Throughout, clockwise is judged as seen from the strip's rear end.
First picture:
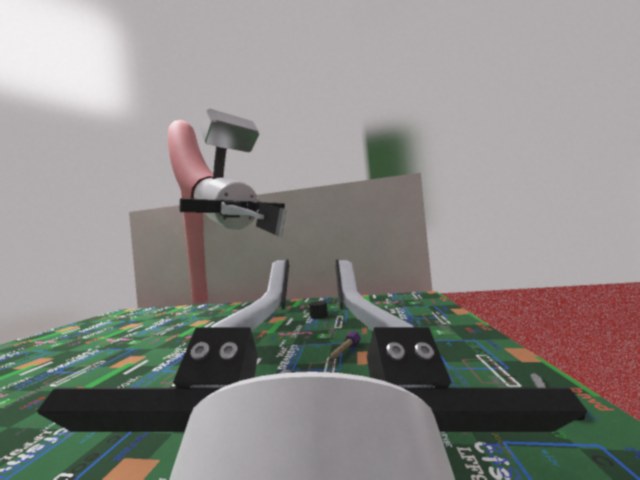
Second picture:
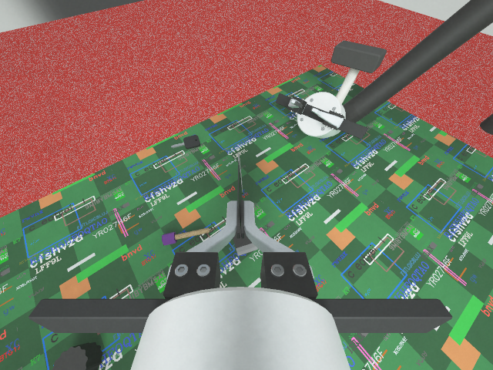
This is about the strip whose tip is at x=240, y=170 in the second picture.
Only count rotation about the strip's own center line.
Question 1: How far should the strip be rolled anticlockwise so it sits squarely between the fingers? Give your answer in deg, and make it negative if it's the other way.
-5
